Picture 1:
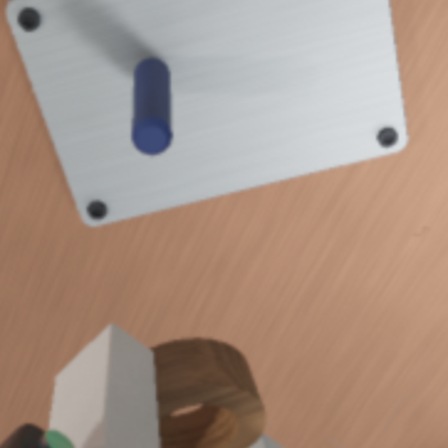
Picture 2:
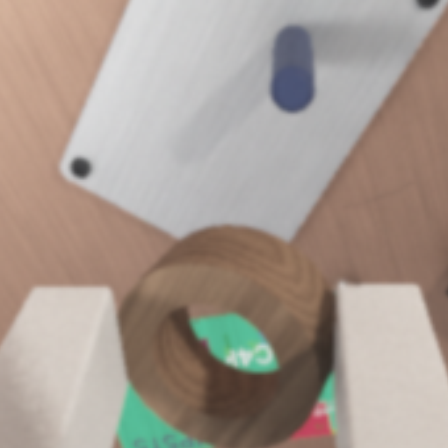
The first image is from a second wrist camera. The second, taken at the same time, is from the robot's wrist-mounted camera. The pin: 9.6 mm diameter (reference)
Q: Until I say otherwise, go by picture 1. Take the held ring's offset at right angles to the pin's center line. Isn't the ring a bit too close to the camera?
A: No

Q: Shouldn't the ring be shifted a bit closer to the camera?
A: Yes

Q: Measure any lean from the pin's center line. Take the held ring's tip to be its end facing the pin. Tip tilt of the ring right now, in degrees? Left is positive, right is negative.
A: +12°

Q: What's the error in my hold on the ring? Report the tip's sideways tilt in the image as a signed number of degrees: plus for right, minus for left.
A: -12°

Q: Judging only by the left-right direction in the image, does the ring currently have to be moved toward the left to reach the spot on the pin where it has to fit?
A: Yes

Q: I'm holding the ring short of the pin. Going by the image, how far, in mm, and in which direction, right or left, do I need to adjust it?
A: 4.5 mm, left

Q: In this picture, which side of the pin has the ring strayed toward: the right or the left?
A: It has strayed toward the right.

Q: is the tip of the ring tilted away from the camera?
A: no

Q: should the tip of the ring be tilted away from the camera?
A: yes

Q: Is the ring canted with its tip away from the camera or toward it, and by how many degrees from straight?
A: Tip toward the camera, 13°
